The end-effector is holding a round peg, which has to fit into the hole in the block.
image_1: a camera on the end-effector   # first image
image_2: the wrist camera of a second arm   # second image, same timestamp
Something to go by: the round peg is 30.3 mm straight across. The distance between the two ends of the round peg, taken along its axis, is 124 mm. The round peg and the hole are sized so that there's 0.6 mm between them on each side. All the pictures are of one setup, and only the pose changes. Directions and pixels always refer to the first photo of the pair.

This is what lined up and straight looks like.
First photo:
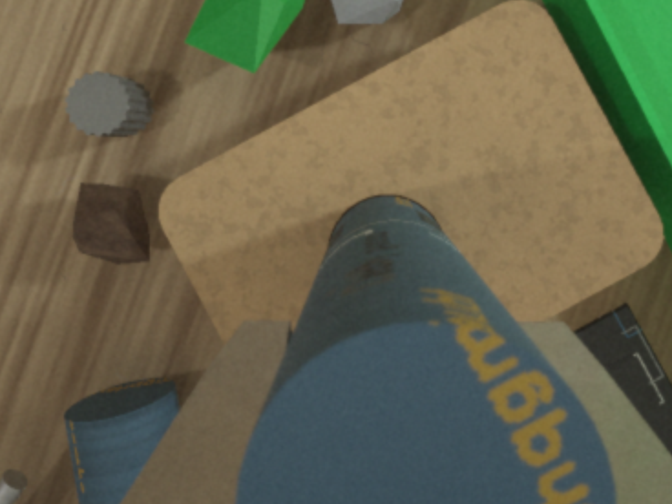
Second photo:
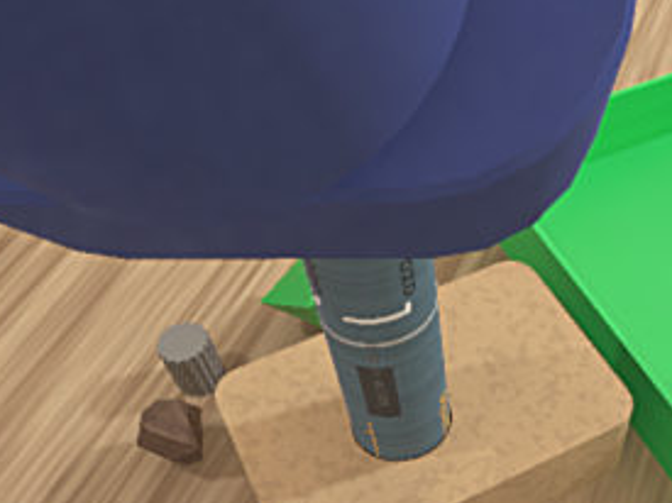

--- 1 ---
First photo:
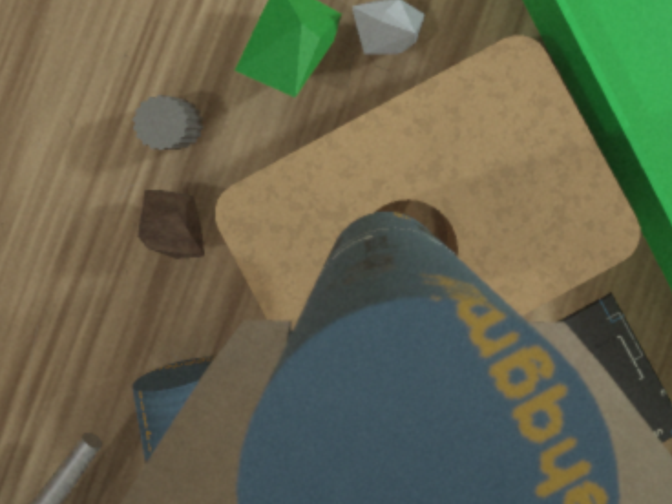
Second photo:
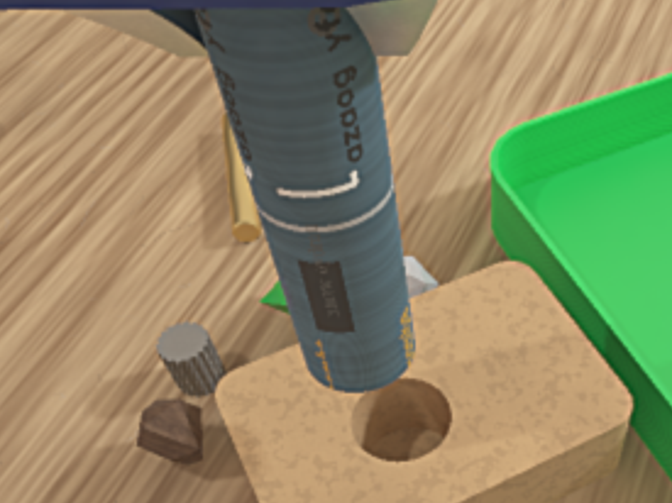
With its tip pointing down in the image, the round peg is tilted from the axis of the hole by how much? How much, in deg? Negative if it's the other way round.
3
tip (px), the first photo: [385, 269]
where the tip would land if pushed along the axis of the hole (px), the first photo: [383, 249]
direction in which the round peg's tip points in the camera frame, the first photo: [0.00, 0.06, 1.00]
